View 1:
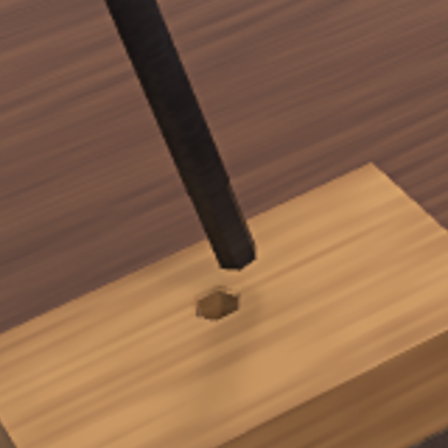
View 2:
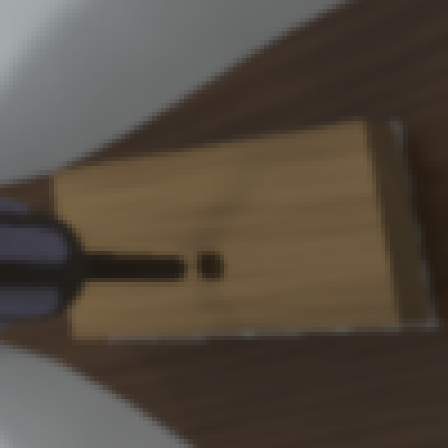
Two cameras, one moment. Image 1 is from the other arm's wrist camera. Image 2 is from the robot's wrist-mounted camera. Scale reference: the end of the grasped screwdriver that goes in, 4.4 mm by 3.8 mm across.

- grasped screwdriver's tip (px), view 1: [239, 258]
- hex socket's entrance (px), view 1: [215, 303]
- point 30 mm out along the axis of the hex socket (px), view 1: [155, 56]
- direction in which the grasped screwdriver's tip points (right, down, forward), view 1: [0.28, 0.79, 0.54]
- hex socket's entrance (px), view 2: [209, 266]
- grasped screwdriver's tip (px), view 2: [174, 269]
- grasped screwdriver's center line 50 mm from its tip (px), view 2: [28, 264]
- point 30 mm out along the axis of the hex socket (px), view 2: [104, 264]
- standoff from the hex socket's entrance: 4 mm
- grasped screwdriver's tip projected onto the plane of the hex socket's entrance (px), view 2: [186, 269]
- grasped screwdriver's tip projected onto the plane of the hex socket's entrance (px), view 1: [245, 288]

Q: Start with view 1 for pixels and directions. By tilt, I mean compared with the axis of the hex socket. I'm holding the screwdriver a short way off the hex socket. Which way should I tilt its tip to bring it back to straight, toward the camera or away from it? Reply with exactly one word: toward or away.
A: toward

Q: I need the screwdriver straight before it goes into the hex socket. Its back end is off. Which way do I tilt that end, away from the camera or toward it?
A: Away from the camera.

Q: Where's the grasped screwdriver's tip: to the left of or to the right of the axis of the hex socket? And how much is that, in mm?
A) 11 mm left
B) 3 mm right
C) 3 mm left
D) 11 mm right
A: B

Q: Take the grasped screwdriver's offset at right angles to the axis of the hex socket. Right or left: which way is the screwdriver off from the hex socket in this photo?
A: It's off to the right.

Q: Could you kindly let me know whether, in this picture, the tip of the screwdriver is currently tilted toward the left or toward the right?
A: The tip is tilted toward the right.

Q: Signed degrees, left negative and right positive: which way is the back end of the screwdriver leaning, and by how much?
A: -7.6°
